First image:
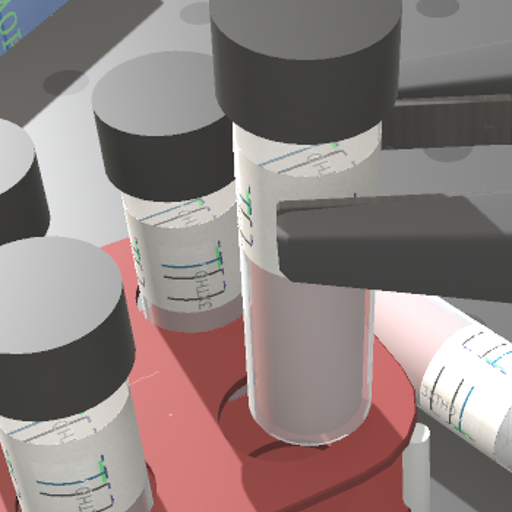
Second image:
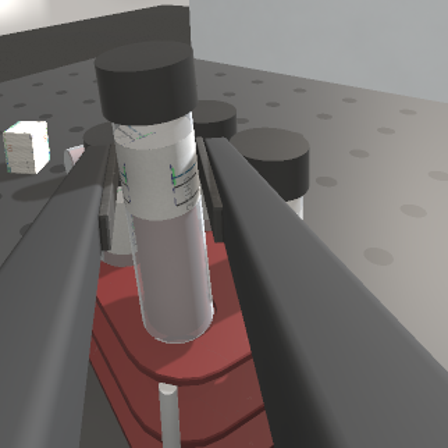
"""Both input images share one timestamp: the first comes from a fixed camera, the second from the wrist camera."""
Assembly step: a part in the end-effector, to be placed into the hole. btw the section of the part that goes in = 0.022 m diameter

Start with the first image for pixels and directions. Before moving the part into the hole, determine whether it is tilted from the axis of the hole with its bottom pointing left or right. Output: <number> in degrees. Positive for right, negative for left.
-3
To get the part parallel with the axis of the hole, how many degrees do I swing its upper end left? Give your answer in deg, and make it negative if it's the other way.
3
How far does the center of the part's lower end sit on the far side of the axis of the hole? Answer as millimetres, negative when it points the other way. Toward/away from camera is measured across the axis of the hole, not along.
-0.7
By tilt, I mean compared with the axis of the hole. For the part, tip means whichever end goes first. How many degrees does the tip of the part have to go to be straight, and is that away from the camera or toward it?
4°, toward the camera
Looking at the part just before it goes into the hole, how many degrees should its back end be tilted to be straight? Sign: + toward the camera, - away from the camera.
-4°
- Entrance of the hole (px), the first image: (284, 411)
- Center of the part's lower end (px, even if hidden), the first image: (309, 401)
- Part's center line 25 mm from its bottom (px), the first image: (308, 304)
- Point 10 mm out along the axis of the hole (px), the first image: (280, 372)
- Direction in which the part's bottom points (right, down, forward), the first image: [-0.02, 0.67, 0.74]
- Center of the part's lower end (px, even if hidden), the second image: (178, 314)
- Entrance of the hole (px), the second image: (178, 310)
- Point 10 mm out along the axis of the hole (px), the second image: (177, 282)
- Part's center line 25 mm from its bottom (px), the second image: (168, 245)
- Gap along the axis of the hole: 2.8 mm
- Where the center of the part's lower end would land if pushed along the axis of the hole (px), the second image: (178, 322)
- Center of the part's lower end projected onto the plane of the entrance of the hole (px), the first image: (310, 411)
